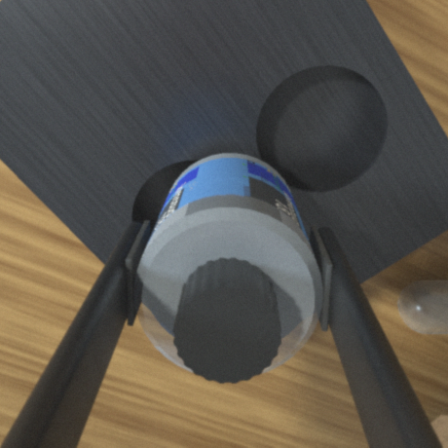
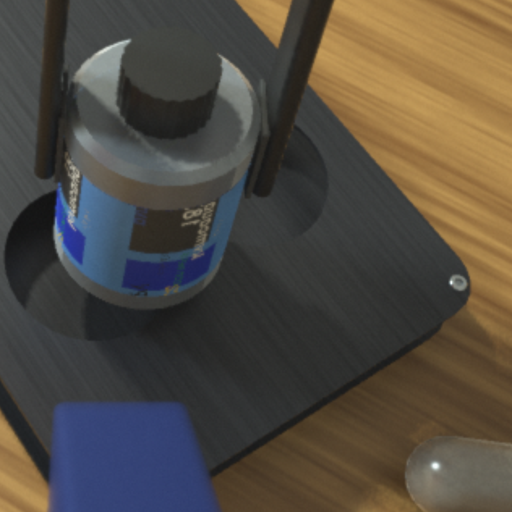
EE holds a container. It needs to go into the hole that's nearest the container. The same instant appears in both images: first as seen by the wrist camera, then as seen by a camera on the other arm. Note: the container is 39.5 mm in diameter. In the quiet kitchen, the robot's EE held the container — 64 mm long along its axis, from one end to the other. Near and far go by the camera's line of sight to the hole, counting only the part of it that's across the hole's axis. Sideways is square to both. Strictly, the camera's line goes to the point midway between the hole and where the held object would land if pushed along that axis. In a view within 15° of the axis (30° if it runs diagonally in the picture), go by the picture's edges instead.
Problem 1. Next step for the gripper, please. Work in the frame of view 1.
Tilt the container's rear end 3.8° to the right and 7.4° further from the camera, pivoting on its leading end. Shift the container 10.9 mm to the left and 3.5 mm further from the camera. Then push it straight in.
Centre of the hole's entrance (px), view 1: (195, 219)
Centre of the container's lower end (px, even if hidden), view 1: (230, 214)
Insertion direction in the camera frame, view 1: [-0.06, -0.34, 0.94]
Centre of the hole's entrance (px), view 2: (88, 260)
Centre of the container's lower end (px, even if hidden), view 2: (137, 241)
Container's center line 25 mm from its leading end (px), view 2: (149, 178)
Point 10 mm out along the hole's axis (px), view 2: (95, 242)
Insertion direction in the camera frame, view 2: [-0.05, 0.51, 0.86]
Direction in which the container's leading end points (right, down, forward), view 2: [0.01, 0.62, 0.79]
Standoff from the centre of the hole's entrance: 4.9 mm
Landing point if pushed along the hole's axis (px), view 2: (133, 250)
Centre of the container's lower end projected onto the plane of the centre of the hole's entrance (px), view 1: (229, 206)
